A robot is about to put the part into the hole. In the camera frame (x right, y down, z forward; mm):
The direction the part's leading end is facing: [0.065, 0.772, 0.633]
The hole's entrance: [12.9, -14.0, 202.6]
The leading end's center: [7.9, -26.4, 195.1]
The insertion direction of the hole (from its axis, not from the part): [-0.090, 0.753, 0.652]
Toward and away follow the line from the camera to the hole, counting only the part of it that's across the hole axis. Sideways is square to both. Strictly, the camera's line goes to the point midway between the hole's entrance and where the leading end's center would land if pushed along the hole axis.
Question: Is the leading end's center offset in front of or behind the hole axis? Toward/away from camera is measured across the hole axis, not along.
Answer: behind
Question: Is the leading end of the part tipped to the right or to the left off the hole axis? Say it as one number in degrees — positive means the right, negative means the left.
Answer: 9
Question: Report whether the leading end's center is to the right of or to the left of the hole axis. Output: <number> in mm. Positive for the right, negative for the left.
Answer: -7
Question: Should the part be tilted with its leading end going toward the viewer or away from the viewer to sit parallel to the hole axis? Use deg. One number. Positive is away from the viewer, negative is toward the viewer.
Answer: 0
